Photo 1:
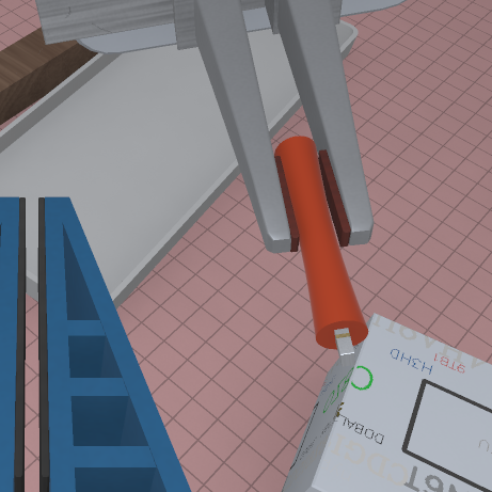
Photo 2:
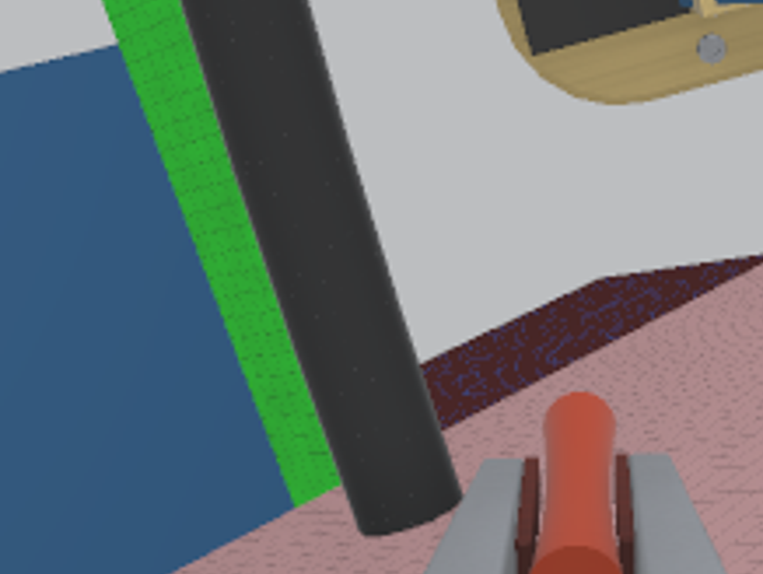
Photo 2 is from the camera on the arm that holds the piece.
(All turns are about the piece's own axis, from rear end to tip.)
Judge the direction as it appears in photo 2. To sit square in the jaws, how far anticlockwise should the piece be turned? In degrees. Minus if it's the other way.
9
